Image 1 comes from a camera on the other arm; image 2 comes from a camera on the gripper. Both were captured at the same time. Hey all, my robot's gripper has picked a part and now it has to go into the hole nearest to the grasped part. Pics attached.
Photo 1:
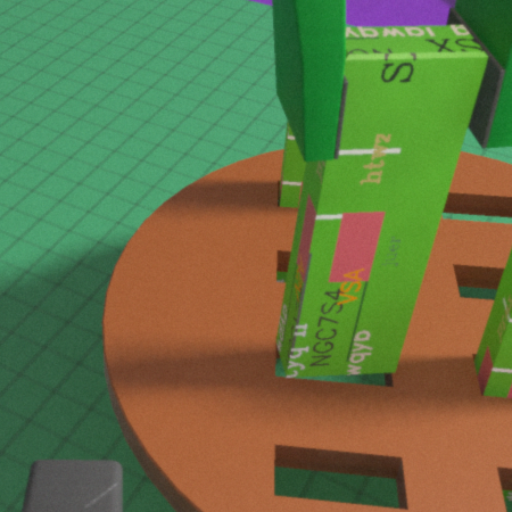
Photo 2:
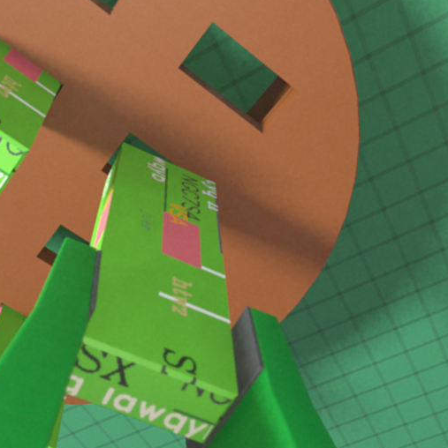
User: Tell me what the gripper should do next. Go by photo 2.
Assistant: Twist the part 12 degrees clockwise, as seen from its back end. Move the part 0.7 mm left and 0.9 mm farther from the camera. Then slide it straight in.

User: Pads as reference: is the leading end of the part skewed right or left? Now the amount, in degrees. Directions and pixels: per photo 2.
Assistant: right, 3 degrees
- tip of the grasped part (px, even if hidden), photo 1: x=334, y=358
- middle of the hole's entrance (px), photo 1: x=333, y=360
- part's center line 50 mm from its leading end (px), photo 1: x=377, y=172
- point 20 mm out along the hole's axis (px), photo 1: x=345, y=294
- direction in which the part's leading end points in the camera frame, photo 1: [-0.02, 0.78, 0.62]
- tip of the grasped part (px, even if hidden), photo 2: x=160, y=180
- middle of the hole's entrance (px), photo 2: x=157, y=181
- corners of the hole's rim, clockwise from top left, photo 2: x=129, y=131, x=213, y=191, x=182, y=226, x=100, y=170
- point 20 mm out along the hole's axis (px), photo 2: x=156, y=218
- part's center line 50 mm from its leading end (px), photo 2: x=152, y=292
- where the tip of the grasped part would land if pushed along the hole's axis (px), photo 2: x=160, y=177
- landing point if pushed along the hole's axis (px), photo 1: x=332, y=364

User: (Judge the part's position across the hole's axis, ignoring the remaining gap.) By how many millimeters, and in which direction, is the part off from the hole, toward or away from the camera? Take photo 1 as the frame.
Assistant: 1.2 mm toward the camera

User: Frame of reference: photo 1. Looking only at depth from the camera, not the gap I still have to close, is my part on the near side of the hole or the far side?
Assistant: It's on the near side.
